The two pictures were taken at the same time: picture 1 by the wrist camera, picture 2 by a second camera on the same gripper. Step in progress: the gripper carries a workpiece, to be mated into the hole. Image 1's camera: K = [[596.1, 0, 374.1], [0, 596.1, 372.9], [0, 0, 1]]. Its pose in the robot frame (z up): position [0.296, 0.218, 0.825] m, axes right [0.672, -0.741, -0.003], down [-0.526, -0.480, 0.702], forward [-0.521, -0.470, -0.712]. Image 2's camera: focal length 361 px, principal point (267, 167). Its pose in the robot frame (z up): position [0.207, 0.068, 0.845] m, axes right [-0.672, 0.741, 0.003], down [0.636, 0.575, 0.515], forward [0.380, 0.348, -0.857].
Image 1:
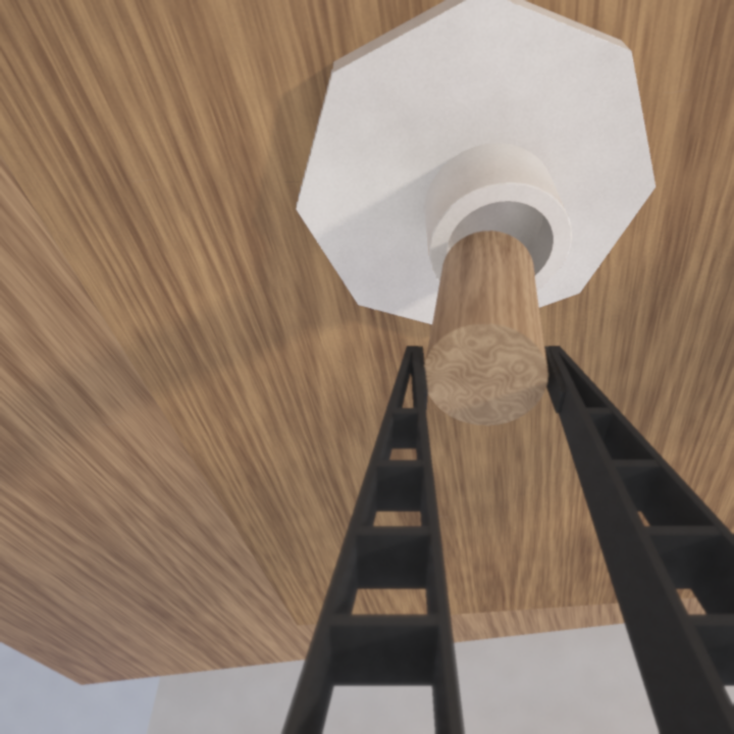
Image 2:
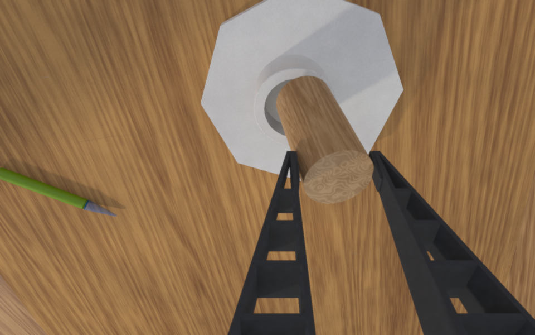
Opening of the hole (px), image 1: (499, 249)
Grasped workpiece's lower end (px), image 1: (487, 274)
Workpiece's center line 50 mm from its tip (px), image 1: (484, 364)
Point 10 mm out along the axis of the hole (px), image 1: (504, 268)
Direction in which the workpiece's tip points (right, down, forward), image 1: [0.17, -0.55, 0.82]
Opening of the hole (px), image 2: (295, 109)
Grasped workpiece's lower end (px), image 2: (303, 101)
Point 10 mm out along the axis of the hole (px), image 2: (296, 116)
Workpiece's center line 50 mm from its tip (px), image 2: (334, 169)
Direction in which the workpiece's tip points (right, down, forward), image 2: [-0.17, -0.66, 0.74]
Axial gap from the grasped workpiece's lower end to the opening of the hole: 5 mm
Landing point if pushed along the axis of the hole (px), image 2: (302, 98)
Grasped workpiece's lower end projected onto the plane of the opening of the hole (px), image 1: (485, 265)

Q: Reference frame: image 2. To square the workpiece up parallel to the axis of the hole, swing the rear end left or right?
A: Left

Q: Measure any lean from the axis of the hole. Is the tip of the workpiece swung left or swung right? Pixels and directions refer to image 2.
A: It's swung left.

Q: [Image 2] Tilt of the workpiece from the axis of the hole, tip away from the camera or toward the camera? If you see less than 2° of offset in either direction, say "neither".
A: Toward

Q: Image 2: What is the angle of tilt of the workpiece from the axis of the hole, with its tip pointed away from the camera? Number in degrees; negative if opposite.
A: -13

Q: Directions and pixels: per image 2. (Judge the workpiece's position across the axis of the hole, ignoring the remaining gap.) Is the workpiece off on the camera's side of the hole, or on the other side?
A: the camera's side

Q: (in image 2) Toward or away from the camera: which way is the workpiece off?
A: Toward the camera

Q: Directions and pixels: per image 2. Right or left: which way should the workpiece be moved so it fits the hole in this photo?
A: left

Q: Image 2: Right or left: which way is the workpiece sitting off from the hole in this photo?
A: right

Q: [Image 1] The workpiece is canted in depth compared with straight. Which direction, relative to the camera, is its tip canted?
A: Away from the camera

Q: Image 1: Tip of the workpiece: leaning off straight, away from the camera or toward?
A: Away
